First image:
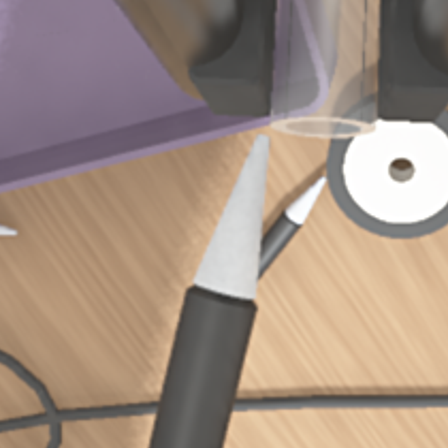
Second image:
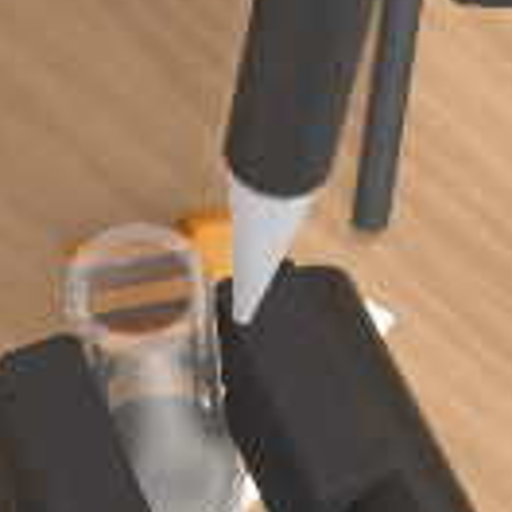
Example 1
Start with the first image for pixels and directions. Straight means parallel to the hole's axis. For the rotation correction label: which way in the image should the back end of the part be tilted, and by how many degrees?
Right, 12°
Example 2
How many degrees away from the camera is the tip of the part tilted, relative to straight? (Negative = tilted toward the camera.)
-7°
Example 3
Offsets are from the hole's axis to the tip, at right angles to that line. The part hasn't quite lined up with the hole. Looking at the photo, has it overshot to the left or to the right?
It has overshot to the left.
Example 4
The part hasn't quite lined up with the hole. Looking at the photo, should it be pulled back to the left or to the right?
It should be pulled back to the right.
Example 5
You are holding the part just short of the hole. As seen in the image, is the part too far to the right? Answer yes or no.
No
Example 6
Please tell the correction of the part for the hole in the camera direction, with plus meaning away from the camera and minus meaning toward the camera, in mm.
+6.7 mm
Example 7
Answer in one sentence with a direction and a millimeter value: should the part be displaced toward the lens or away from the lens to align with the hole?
It should be displaced 6.7 mm away from the lens.
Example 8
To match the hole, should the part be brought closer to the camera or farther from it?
Farther
